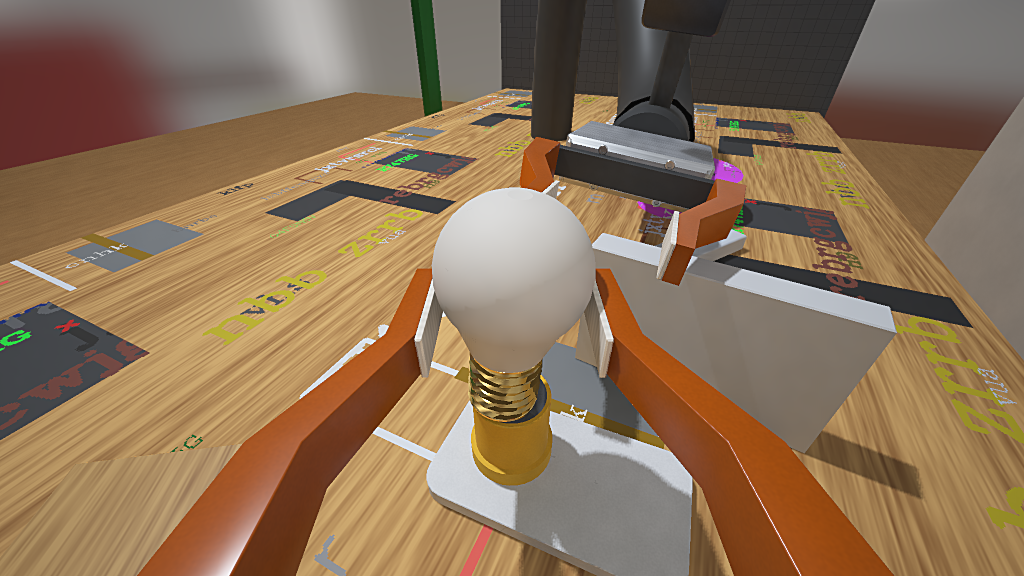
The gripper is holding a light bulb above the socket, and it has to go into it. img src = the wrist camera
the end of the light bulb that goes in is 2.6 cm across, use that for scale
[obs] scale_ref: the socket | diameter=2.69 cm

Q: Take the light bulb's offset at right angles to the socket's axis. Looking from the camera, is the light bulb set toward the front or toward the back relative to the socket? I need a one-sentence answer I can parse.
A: It is set toward the front.
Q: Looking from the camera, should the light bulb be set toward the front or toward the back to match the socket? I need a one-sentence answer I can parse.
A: It should be set toward the back.
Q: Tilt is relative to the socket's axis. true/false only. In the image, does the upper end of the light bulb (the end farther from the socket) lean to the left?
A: false
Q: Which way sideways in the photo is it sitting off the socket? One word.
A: left
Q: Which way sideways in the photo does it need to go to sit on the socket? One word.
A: right
